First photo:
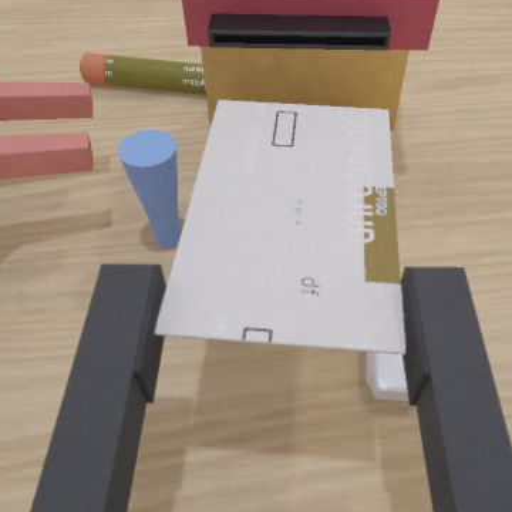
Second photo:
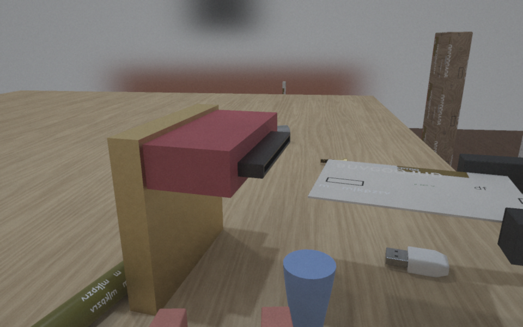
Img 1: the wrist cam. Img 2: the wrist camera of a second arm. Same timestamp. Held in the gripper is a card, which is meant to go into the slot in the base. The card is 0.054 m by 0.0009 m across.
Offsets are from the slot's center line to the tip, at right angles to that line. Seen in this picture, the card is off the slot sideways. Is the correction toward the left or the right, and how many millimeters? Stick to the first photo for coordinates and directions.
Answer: Toward the left, 1 mm

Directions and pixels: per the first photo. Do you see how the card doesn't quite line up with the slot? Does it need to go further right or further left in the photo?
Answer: It needs to go further left.

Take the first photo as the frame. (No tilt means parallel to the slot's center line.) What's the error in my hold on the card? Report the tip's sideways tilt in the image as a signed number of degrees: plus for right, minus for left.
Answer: 4°

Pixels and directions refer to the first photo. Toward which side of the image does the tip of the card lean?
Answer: Right

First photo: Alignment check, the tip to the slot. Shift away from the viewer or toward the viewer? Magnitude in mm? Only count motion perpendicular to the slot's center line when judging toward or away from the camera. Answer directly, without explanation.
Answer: toward, 11 mm

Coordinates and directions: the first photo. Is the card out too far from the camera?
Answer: Yes
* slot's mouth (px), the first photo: (299, 40)
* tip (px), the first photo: (302, 105)
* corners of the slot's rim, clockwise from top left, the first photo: (213, 35), (385, 38), (384, 46), (213, 43)
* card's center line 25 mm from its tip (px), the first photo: (297, 157)
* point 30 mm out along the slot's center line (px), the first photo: (299, 94)
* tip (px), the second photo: (319, 176)
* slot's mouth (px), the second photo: (278, 152)
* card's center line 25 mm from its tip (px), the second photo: (372, 181)
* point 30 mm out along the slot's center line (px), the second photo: (342, 156)
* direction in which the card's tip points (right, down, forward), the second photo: [-0.95, -0.10, 0.30]
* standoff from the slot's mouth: 20 mm
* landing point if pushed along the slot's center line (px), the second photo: (279, 172)
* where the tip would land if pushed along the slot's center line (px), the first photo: (302, 70)
